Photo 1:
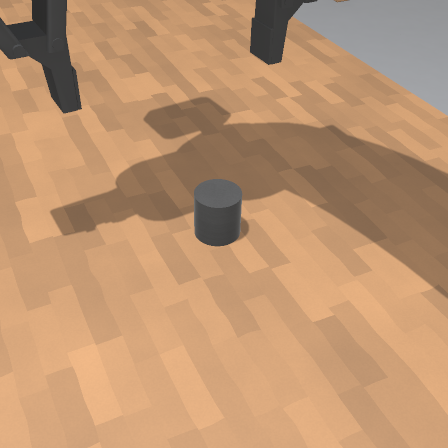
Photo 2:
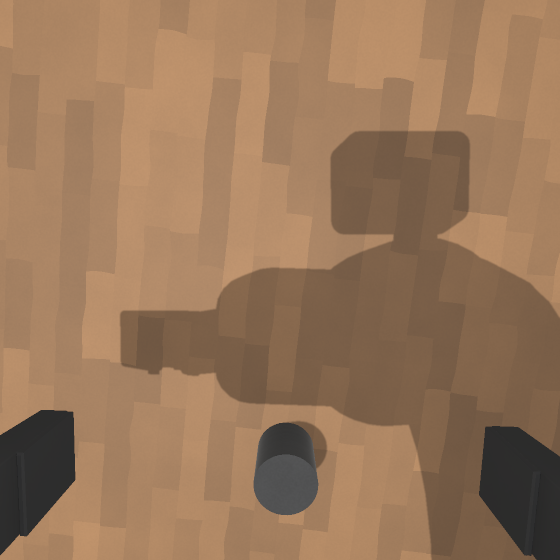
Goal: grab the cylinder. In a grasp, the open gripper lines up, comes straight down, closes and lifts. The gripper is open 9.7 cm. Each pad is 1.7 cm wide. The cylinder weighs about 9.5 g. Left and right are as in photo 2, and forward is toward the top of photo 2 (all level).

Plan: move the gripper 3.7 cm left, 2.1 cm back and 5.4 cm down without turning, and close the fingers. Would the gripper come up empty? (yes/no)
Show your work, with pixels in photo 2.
Open fingertips: (56, 422) and (308, 431)
Their height above the table: 1.4 cm
Way in: a finger hits the cylinder at (310, 467).
Answer: yes

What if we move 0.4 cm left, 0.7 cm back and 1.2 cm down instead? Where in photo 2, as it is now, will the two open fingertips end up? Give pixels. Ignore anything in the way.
(85, 445) and (443, 458)

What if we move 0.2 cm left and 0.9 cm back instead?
(69, 479) and (470, 494)
